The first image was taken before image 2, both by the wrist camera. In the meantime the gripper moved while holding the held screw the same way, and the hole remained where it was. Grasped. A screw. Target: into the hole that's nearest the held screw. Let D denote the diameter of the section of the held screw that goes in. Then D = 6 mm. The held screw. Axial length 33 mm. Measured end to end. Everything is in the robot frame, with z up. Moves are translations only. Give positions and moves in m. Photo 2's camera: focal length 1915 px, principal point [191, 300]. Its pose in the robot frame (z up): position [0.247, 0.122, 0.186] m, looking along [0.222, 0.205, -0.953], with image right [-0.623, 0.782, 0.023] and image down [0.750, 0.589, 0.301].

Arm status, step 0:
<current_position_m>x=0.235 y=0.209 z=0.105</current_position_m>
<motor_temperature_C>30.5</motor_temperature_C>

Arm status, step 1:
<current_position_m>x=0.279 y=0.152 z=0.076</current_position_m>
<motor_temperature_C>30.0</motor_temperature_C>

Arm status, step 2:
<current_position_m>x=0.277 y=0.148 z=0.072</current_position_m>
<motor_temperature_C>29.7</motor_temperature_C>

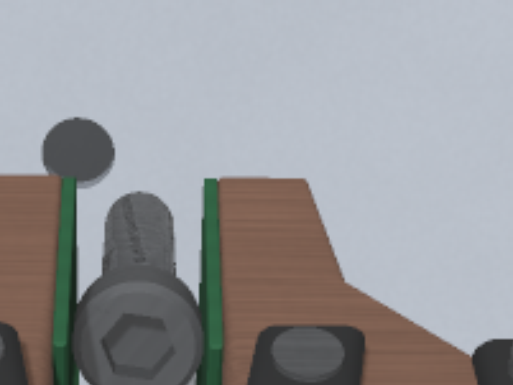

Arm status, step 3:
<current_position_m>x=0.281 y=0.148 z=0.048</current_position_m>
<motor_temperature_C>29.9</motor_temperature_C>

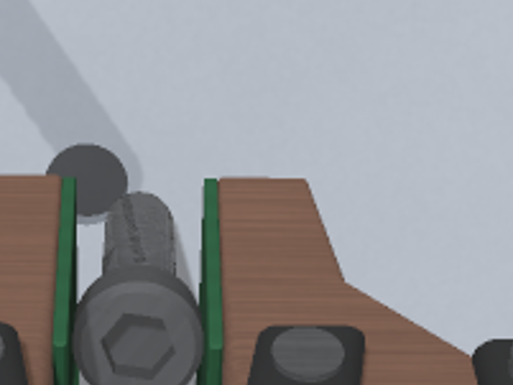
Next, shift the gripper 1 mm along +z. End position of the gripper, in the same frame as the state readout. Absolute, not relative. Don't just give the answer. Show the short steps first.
Now at x=0.281 y=0.148 z=0.048
Move by x=0.000 y=0.000 z=0.001
x: 0.281 + 0.000 = 0.281
y: 0.148 + 0.000 = 0.148
z: 0.048 + 0.001 = 0.049
Answer: x=0.281 y=0.148 z=0.049
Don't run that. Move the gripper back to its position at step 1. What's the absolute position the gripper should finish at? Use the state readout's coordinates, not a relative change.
x=0.279 y=0.152 z=0.076
